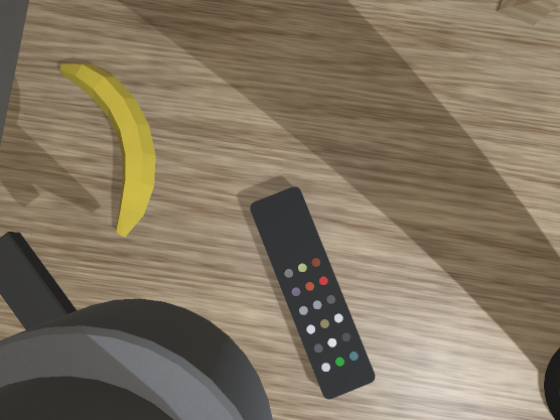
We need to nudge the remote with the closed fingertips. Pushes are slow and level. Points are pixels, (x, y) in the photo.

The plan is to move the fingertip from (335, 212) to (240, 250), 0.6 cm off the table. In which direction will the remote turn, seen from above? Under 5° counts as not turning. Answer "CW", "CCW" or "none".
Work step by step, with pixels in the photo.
In the photo, it goes mostly left.
The center of mass is at (310, 289).
The push's line passes above the center of mass.
Pushing left, above the center of mass, turns it counterclockwise.
Answer: CCW
